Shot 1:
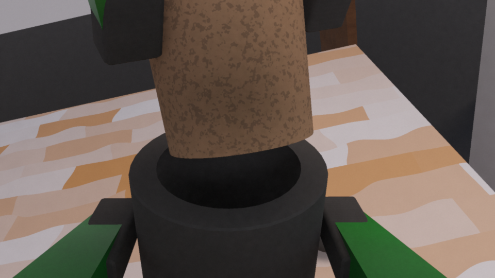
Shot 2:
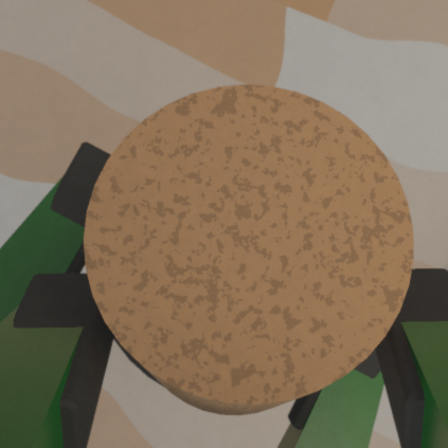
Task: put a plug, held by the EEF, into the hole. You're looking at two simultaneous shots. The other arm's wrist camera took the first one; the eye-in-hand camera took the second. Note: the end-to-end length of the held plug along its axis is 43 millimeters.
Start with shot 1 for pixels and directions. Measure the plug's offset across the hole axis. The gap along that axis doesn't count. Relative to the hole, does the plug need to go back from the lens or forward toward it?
Back from the lens, 4.3 mm.
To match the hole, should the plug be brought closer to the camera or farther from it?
Farther
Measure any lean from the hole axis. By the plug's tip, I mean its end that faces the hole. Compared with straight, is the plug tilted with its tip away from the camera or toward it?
It's tilted with its tip toward the camera.
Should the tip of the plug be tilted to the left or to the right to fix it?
The tip should be tilted to the left.
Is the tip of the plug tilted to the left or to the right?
The tip is tilted to the right.
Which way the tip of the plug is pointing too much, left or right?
It points too much to the right.
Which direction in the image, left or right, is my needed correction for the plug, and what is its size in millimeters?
Left, 2.6 mm
